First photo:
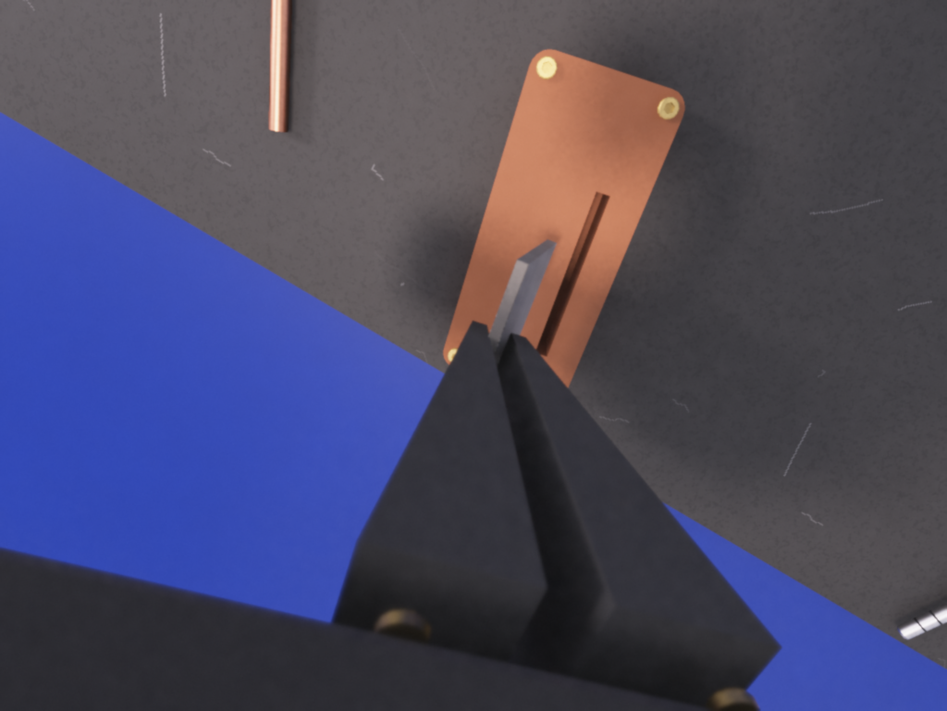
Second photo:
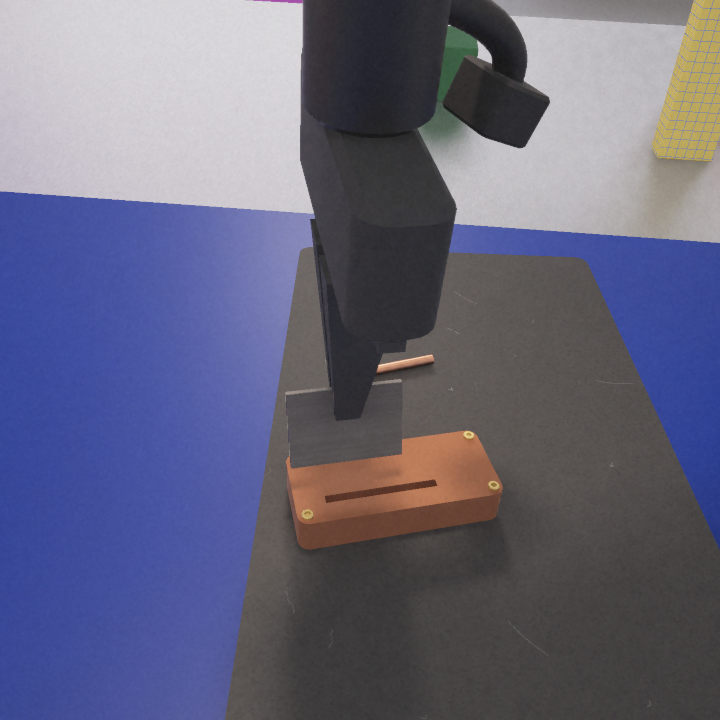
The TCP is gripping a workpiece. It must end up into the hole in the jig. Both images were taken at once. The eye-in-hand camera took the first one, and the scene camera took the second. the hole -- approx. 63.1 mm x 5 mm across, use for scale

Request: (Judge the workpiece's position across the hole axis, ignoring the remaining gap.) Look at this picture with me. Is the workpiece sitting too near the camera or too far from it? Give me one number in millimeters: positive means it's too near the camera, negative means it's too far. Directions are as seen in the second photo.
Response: -7.9 mm
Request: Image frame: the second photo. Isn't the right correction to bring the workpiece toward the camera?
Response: Yes
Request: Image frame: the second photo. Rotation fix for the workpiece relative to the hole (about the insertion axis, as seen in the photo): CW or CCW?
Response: CCW
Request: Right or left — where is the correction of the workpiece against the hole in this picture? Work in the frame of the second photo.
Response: Right
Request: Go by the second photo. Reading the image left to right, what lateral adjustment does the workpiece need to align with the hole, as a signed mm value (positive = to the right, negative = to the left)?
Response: +20.2 mm
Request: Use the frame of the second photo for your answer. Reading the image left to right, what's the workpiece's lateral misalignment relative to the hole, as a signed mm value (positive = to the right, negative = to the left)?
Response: -20.2 mm
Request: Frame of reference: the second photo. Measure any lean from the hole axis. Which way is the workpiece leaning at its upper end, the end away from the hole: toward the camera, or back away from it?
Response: Back away from it
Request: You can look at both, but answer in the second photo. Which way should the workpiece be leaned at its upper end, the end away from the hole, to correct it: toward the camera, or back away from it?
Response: Toward the camera
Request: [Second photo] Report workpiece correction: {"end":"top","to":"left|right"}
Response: {"end":"top","to":"right"}
